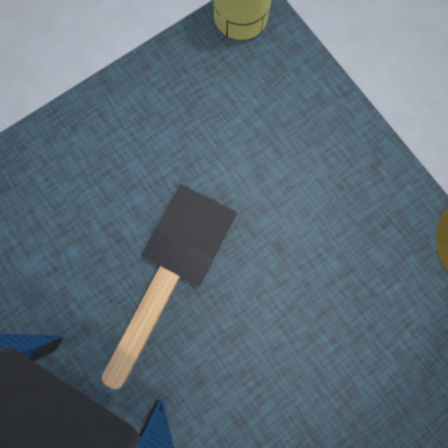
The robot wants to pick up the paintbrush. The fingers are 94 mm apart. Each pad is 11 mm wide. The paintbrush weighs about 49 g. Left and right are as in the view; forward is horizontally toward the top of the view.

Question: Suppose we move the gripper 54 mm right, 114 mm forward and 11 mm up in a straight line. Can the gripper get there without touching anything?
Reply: Yes
